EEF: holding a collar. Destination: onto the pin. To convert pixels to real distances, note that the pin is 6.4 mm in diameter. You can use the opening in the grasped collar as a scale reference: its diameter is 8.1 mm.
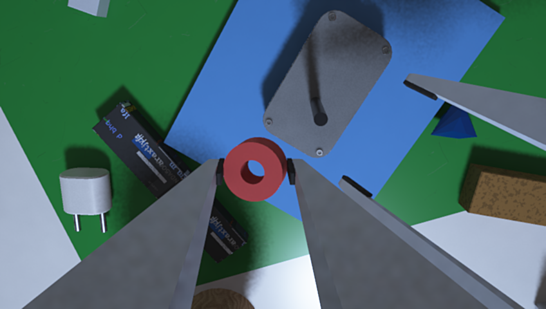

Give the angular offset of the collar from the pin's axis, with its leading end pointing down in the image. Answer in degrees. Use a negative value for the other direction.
3.0
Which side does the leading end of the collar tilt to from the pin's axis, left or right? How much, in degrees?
right, 8.0°
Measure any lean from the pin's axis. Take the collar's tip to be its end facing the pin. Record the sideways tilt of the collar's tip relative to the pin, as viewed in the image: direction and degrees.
Right, 8.0°
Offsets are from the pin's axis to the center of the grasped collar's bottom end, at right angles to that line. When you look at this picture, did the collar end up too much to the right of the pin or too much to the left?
left
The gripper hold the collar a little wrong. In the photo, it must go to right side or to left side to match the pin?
Right side
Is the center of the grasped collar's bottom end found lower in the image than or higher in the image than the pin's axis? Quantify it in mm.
lower, 7.9 mm
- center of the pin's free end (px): (320, 119)
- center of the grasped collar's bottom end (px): (259, 164)
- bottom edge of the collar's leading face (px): (259, 192)
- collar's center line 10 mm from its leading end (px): (252, 172)
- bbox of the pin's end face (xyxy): [313, 112, 327, 126]
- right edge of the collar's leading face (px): (287, 166)
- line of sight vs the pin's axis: 11.2°
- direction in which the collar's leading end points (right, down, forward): [0.20, -0.21, 0.96]
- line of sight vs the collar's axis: 19.3°
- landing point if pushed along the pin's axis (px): (268, 135)
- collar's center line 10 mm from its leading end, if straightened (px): (256, 173)
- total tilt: 8.5°
